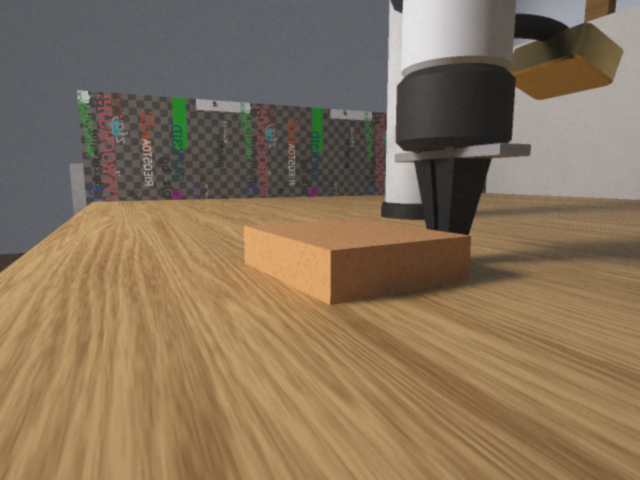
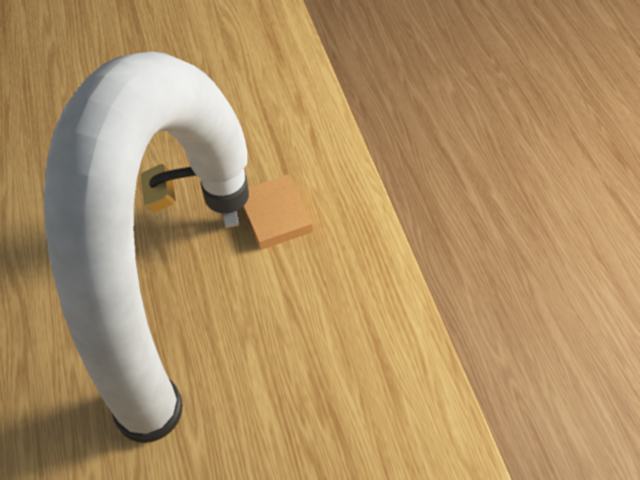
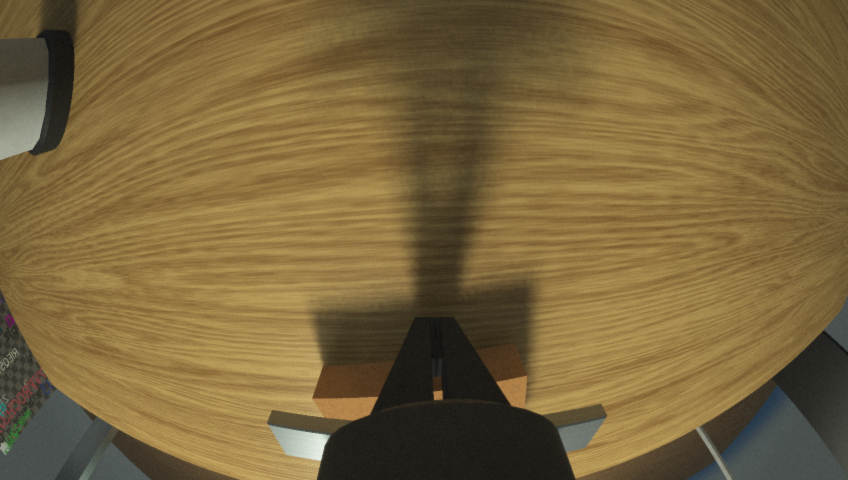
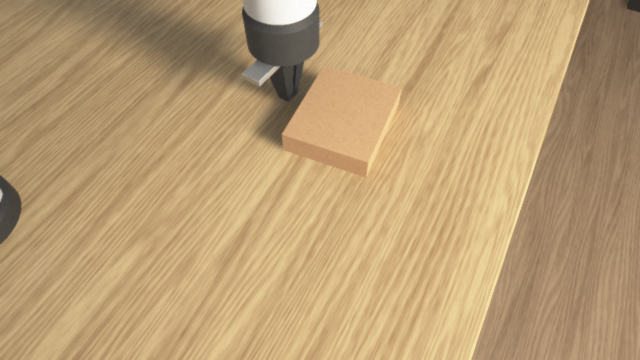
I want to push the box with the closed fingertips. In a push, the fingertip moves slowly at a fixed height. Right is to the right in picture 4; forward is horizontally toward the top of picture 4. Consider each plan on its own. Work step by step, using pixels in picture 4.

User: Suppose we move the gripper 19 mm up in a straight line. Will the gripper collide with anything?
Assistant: Path of the gripper's tip: [288, 95] to [287, 82]
Height above the table: 6 mm to 25 mm
Nothing is in the way.
Answer: No.

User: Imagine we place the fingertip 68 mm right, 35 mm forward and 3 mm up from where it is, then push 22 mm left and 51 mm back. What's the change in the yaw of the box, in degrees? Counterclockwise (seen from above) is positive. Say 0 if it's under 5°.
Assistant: Center of mass: [343, 118]
Path: [352, 70] to [333, 104]
Looking along the push, its line passes 18 mm right of the center of mass.
Pushing on the right turns it counterclockwise.
Answer: 13

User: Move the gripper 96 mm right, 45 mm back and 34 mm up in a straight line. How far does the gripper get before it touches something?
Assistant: Path of the gripper's tip: [288, 95] to [387, 102]
Height above the table: 6 mm to 40 mm
After 16 mm, a finger hits the box at [312, 84].
Answer: About 16 mm

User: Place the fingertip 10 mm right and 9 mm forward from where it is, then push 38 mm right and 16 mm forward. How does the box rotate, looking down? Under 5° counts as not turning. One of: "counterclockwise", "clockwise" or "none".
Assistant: Center of mass: [343, 118]
Path: [298, 89] to [333, 78]
Looking along the push, its line passes 61 mm left of the center of mass.
Pushing on the left turns it clockwise.
Answer: clockwise

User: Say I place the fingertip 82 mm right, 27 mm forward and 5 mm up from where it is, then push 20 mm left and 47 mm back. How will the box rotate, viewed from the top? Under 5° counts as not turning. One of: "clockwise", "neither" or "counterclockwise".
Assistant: Center of mass: [343, 118]
Path: [365, 73] to [348, 106]
Looking along the push, its line passes 1 mm right of the center of mass.
That leaves almost no lever to turn it.
Answer: neither
